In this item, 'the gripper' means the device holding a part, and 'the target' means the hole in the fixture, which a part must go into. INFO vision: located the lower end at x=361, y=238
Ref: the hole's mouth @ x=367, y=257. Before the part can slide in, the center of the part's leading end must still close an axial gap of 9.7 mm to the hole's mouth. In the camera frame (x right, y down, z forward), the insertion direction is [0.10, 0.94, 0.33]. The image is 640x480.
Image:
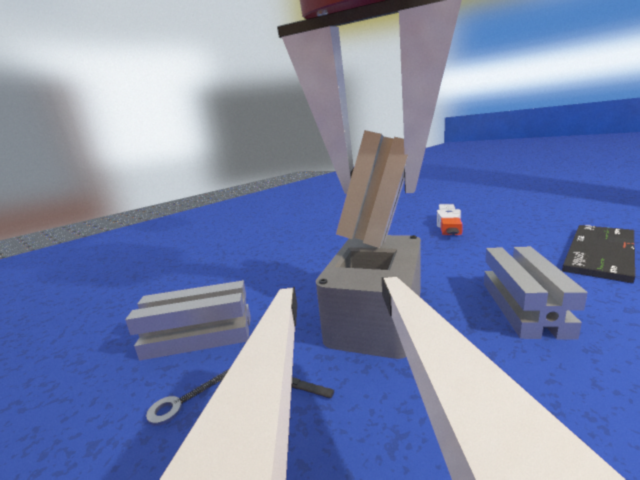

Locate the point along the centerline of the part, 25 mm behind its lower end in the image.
x=371, y=203

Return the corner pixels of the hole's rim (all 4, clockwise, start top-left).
x=350, y=248, x=394, y=249, x=387, y=268, x=338, y=266

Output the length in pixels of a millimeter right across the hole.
1.5

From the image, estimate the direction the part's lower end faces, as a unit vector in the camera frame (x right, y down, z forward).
[-0.25, 0.95, 0.21]

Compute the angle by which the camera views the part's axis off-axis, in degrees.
80

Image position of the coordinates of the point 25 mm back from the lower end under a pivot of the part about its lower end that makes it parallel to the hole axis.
x=359, y=203

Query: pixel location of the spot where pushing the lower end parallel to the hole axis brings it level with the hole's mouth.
x=362, y=251

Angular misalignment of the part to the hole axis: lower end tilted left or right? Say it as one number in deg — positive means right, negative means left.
-19

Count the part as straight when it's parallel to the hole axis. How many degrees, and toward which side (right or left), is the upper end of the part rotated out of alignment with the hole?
19° to the right

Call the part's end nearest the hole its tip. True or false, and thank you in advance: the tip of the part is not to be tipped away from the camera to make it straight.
False

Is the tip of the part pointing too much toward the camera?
Yes

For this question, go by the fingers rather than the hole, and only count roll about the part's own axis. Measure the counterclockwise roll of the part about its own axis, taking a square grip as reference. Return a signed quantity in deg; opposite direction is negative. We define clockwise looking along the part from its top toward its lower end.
2

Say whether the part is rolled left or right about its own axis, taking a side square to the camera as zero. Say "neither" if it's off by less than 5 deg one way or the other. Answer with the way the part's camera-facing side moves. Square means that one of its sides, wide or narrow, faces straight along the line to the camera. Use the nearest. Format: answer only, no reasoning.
left

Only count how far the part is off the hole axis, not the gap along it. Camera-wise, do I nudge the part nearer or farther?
nearer

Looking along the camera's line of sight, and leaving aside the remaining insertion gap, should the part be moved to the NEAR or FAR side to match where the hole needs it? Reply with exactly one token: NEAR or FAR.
NEAR
